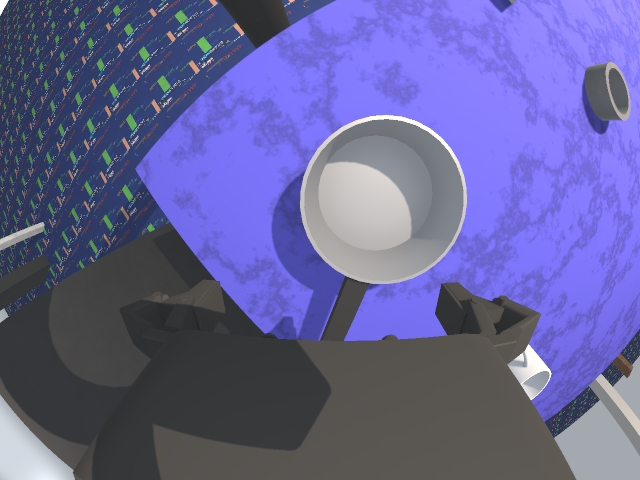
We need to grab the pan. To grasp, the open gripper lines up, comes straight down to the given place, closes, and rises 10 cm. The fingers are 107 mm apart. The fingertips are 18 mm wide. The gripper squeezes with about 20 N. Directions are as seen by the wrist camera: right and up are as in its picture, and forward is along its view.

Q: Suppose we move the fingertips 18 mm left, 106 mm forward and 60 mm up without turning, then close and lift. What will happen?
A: It swings in the fingers, since they grip too far from its center of mass.

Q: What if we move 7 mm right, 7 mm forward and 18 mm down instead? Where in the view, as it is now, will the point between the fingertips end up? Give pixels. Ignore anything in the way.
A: (342, 331)

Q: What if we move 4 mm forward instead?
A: (330, 299)
